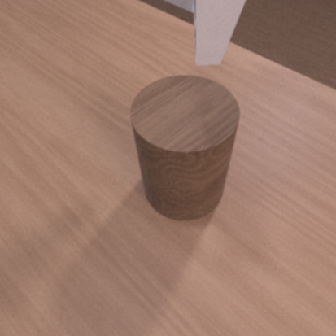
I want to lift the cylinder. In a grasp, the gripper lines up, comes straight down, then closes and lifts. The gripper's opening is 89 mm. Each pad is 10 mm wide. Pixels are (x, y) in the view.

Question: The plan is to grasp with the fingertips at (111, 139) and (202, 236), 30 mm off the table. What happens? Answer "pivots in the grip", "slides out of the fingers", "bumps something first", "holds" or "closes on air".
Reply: slides out of the fingers
